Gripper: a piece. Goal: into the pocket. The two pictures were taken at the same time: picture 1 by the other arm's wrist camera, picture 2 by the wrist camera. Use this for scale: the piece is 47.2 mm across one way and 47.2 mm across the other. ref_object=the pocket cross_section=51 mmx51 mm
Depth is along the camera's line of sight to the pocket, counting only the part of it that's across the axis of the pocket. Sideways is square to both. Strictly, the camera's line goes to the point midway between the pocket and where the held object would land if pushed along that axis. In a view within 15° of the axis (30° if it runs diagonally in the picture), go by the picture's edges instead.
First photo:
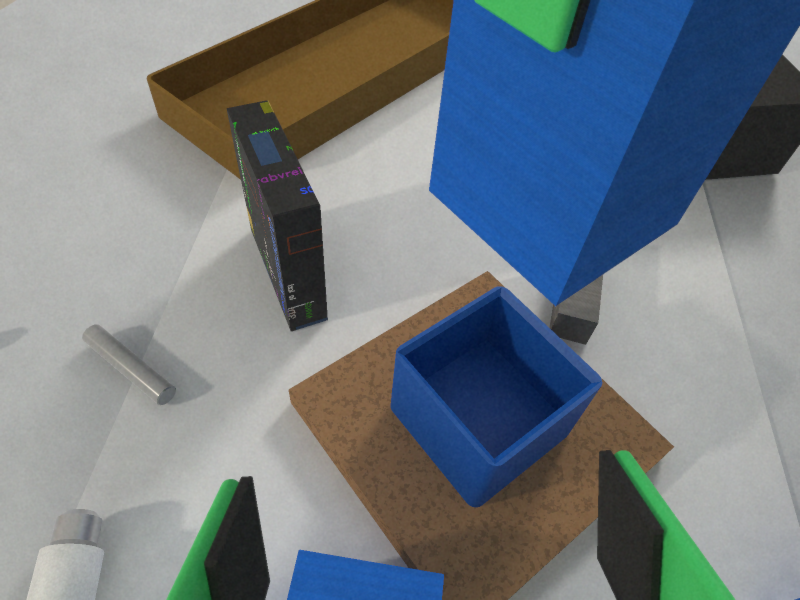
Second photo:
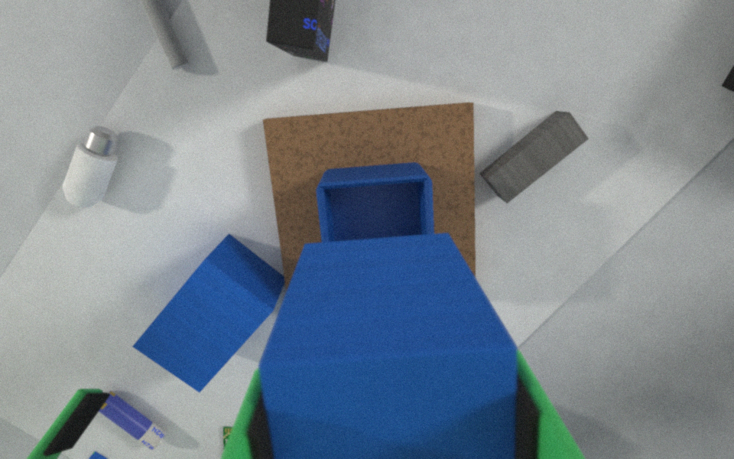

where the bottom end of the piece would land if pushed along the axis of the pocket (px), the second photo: (375, 233)
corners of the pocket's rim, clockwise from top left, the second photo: (323, 190), (424, 182), (428, 276), (333, 284)
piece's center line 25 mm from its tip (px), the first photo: (580, 131)

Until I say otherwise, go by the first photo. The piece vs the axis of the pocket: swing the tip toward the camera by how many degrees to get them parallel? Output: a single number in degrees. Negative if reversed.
0.0

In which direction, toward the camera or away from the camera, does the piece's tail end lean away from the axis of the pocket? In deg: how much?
0.0°
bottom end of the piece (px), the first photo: (552, 208)
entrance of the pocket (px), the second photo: (377, 234)
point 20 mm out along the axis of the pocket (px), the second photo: (378, 247)
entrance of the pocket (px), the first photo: (498, 366)
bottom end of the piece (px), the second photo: (381, 303)
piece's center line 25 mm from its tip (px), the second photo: (384, 340)
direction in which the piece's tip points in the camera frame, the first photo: [-0.06, 0.60, 0.80]
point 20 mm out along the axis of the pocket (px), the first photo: (509, 337)
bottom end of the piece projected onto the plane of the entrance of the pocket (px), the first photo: (494, 366)

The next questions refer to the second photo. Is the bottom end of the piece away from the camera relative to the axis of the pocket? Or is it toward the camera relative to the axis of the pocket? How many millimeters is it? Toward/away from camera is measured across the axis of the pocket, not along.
1.0 mm toward
